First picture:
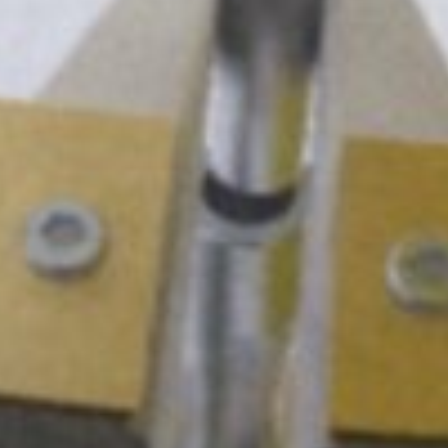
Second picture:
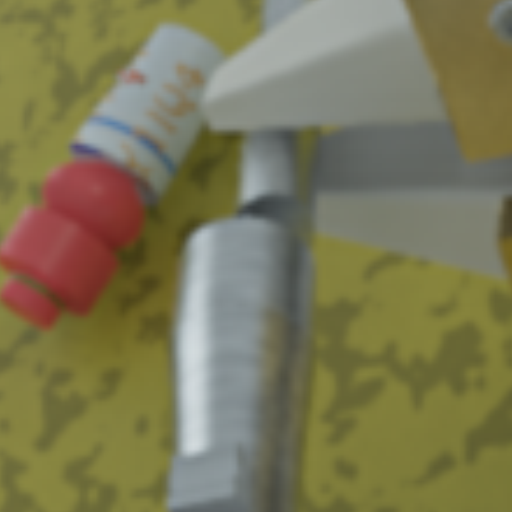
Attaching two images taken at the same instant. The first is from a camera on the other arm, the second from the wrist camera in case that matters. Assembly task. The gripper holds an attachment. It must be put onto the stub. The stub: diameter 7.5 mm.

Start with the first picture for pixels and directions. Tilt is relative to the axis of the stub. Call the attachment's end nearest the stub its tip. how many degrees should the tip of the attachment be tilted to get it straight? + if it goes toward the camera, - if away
+2°

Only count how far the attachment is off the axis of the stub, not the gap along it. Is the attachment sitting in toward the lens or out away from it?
out

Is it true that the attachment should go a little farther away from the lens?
No
